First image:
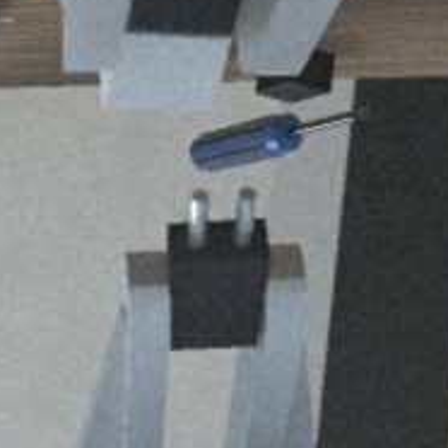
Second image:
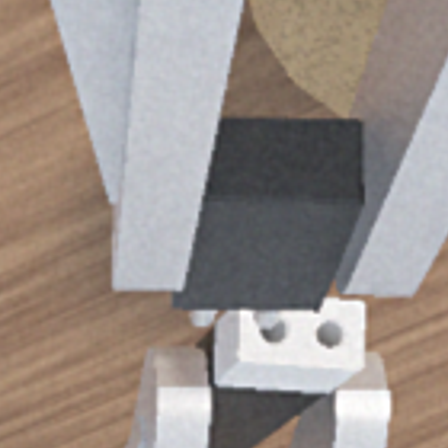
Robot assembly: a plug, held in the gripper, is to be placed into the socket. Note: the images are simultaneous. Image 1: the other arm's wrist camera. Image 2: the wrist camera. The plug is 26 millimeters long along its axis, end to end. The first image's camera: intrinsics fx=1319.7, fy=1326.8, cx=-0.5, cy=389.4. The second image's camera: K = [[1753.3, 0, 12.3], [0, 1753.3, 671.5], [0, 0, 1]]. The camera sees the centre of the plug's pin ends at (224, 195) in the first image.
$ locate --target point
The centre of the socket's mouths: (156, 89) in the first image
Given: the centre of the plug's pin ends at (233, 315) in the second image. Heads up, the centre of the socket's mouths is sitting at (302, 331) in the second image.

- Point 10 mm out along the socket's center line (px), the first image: (140, 163)
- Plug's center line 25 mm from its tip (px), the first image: (209, 323)
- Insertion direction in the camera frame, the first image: [0.07, -0.61, -0.79]
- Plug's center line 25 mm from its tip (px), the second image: (276, 167)
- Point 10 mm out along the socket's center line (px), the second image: (337, 299)
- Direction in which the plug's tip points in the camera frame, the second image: [0.01, 0.19, 0.98]
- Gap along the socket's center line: 11.7 mm
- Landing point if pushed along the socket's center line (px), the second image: (199, 352)
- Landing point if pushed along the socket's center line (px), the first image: (247, 110)
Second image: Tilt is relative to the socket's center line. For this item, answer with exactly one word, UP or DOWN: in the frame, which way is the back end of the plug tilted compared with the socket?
UP
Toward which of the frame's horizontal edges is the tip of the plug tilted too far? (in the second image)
Toward the bottom edge
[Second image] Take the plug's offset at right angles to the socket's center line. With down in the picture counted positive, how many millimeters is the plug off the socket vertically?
2.2 mm
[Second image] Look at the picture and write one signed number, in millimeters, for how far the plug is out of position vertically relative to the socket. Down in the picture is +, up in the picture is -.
+2.2 mm
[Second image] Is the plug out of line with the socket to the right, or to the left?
left
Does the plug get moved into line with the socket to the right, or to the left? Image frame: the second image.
right
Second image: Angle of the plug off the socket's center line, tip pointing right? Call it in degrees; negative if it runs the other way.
8
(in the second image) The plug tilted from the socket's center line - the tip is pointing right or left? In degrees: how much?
Right, 8 degrees
